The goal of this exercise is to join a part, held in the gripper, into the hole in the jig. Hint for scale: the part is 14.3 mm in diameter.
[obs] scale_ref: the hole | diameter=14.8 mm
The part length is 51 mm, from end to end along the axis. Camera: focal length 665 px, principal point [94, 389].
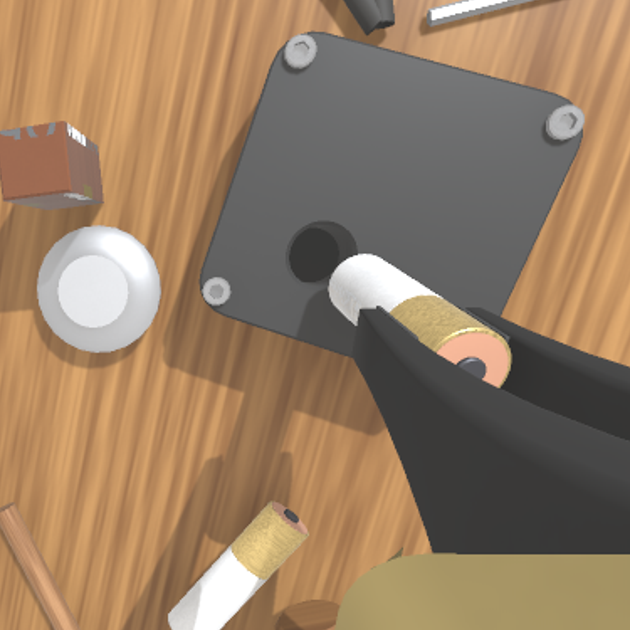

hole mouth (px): [321, 256]
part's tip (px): [359, 284]
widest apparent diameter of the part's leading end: 66 px
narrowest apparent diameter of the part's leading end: 56 px
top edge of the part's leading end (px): [364, 253]
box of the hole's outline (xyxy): [289, 224, 353, 286]
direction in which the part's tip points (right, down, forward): [0.01, -0.42, 0.91]
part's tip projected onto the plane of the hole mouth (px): [353, 282]
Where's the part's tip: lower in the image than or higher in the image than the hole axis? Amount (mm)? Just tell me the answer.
lower, 6.3 mm
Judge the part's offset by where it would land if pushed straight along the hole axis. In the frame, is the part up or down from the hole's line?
It's down from the line in the frame.
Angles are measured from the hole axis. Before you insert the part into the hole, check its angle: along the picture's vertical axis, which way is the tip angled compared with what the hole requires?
Up
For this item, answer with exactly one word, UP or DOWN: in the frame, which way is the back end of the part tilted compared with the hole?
DOWN
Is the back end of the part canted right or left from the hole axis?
right
